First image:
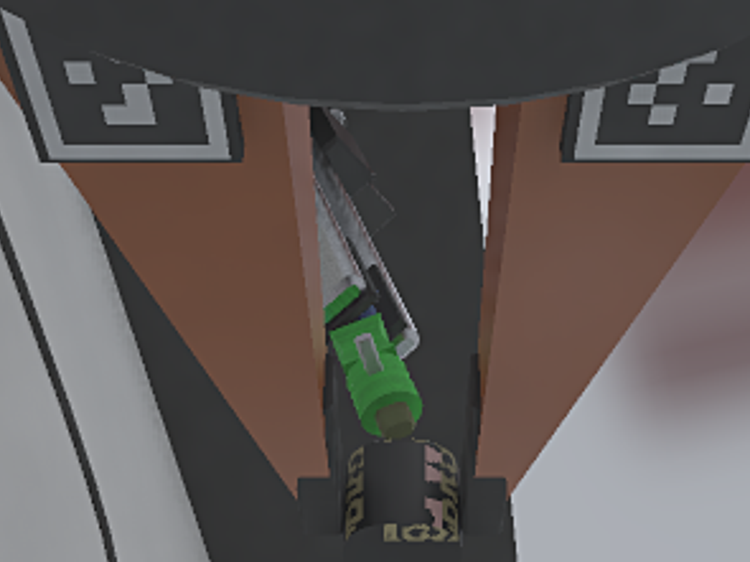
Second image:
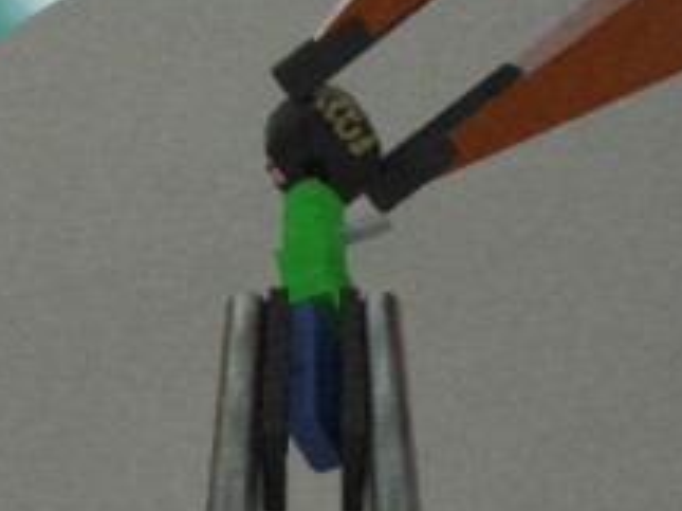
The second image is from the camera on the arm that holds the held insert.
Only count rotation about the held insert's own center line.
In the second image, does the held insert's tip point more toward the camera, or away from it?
Away

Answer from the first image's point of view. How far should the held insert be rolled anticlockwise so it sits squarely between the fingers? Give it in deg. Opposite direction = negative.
+23

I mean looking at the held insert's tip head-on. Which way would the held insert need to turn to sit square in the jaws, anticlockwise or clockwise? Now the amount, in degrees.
23 deg anticlockwise
